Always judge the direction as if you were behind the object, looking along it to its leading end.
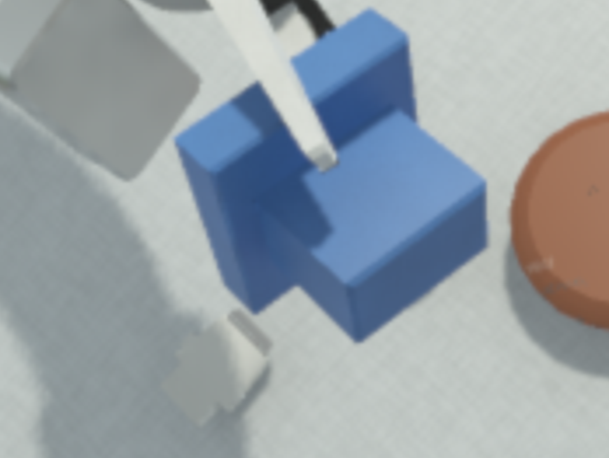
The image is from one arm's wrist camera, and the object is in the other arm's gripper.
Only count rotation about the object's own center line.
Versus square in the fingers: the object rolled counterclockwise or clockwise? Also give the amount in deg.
Counterclockwise, 19 degrees
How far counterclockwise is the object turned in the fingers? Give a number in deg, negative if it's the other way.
+19
